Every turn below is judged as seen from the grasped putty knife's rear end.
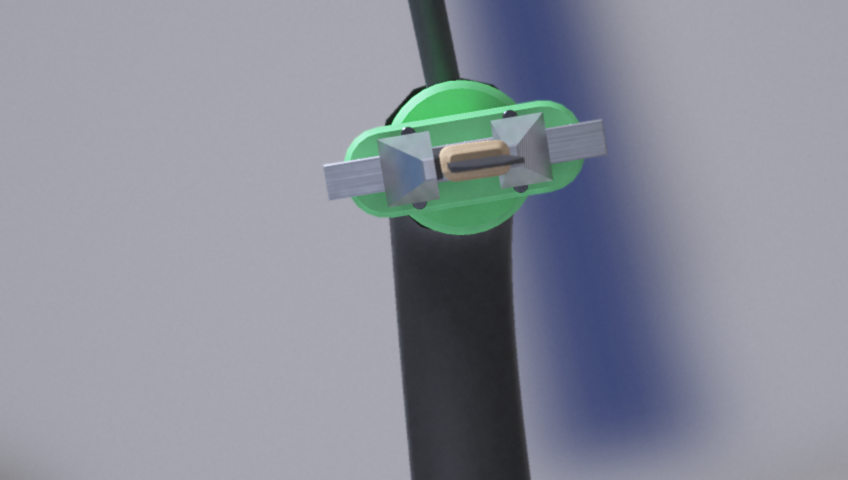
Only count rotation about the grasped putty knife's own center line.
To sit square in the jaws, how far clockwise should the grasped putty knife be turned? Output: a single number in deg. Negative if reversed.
+1
